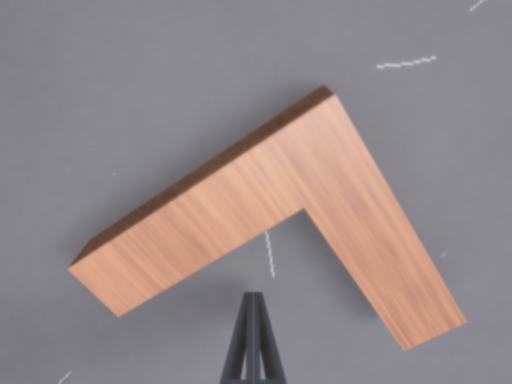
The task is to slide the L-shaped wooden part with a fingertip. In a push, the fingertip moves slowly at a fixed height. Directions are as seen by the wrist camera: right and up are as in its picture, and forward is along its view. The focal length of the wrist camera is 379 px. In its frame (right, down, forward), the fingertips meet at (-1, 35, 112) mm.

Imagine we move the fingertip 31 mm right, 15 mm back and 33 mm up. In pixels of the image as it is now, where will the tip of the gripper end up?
(373, 200)

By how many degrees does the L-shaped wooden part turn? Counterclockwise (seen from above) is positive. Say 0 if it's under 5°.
17

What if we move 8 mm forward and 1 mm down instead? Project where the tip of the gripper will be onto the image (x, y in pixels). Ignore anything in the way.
(253, 308)
